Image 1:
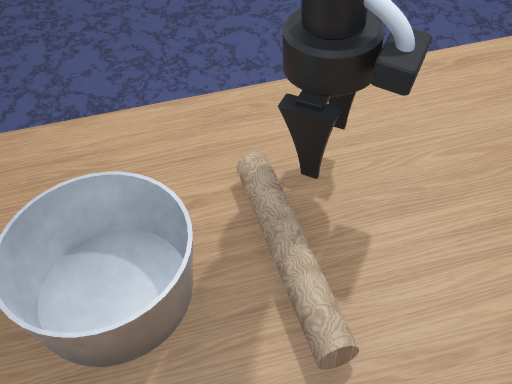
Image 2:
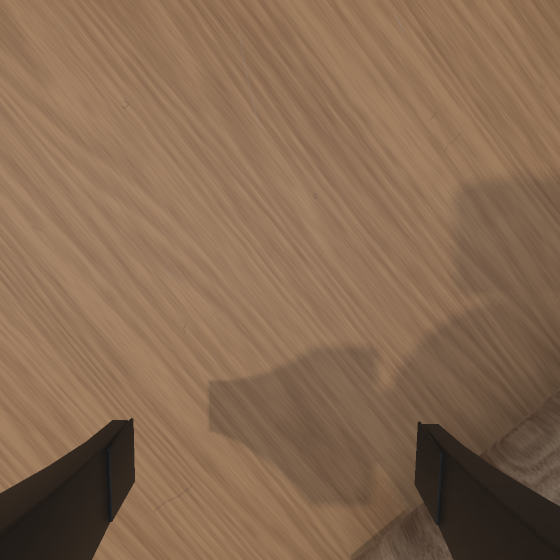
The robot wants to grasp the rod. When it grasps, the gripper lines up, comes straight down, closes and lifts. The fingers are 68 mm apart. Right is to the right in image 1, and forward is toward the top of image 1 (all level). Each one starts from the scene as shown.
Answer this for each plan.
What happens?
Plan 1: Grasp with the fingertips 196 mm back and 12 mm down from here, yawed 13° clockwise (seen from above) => It slips out as the fingers close.
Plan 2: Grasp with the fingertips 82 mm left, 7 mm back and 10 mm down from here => It slips out as the fingers close.
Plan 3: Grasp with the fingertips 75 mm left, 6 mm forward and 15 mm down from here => A finger catches its edge, and pushes it aside.
